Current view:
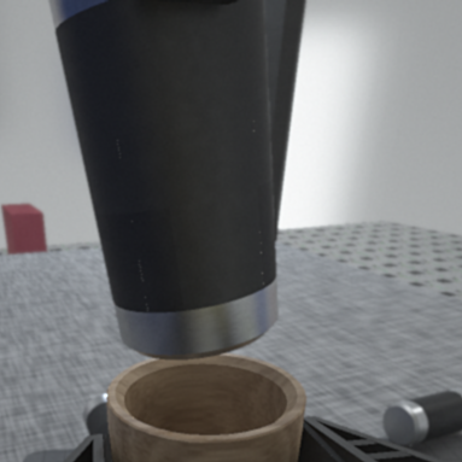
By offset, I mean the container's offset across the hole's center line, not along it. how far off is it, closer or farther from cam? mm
closer, 1.4 mm
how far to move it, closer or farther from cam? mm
farther, 1.4 mm
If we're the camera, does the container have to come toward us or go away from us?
away from us
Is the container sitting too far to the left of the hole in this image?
Yes
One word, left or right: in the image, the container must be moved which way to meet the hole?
right
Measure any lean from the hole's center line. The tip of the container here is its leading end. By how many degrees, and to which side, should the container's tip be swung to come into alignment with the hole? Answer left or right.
8 degrees, left
